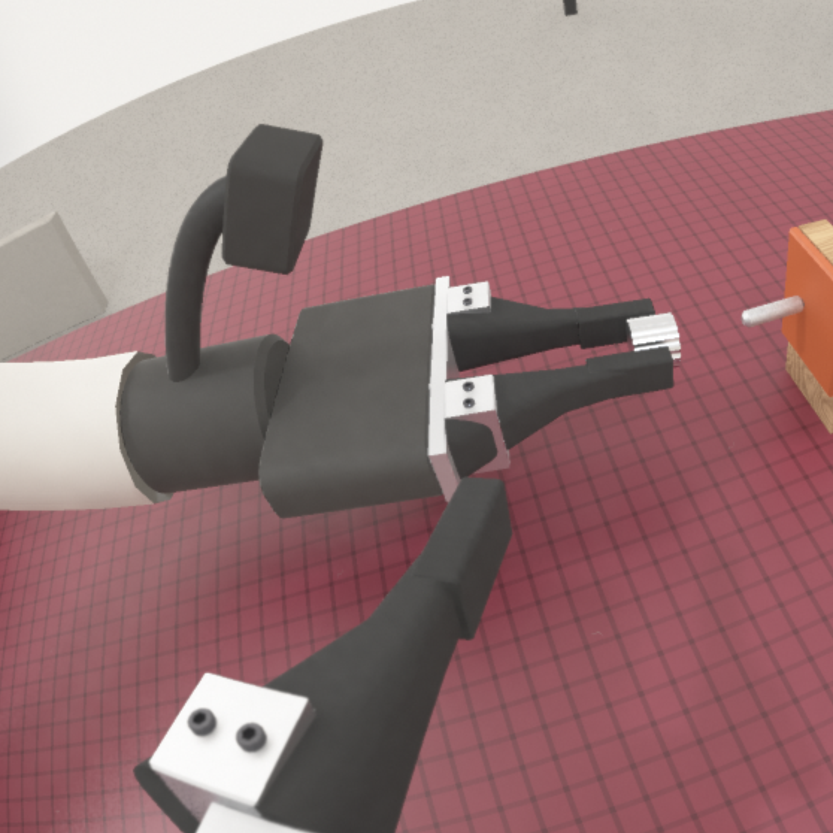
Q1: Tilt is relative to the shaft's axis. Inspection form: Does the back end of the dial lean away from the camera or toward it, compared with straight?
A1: The back end leans 3° away from the camera.
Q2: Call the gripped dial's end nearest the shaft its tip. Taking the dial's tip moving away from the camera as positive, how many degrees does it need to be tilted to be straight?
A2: 3°
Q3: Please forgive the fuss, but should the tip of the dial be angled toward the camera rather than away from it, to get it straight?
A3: No
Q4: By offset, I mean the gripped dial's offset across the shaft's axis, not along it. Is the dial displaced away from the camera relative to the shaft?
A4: No
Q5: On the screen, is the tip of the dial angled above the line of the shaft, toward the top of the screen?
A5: No
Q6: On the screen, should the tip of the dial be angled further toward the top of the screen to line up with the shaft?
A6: Yes
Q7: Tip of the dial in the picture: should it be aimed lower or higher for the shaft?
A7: higher
